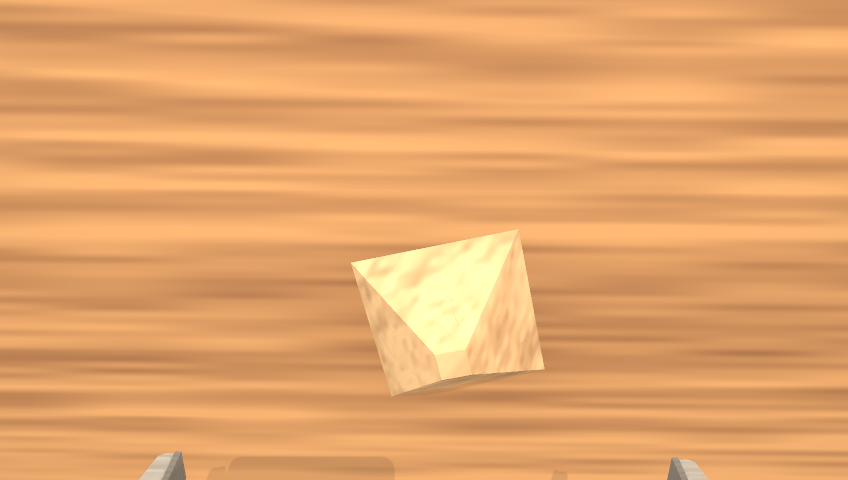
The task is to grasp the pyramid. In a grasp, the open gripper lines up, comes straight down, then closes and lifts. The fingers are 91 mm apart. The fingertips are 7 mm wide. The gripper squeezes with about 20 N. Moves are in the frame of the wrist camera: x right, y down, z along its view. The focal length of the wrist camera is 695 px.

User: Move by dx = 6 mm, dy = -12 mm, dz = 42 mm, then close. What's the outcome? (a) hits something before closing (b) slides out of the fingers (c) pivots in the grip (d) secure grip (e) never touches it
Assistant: b
